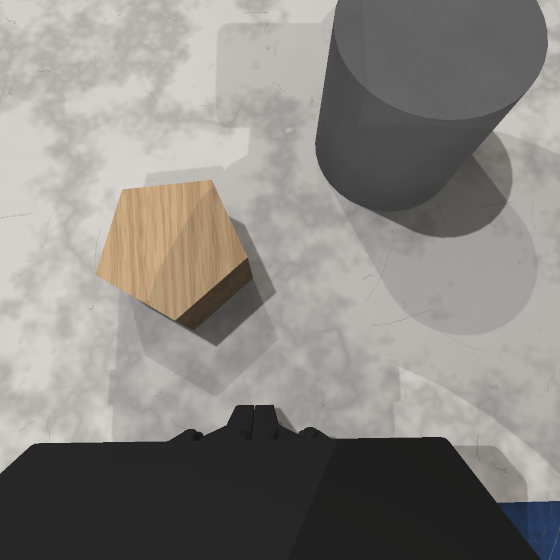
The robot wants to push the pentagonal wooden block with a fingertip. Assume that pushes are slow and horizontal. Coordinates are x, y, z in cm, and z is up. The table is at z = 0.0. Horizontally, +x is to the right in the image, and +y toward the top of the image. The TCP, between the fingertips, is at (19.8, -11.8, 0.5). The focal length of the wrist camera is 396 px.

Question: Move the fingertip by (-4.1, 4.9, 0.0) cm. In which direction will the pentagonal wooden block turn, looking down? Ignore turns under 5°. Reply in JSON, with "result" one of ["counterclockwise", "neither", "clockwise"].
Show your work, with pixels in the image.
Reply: The push goes from (255, 424) to (160, 305).
In the image, it goes mostly up.
The center of mass is at (180, 255). Projected to the push's height, it's at (186, 262).
The push's line passes left of the center of mass.
Pushing up, left of the center of mass, turns it clockwise.
Answer: {"result": "clockwise"}
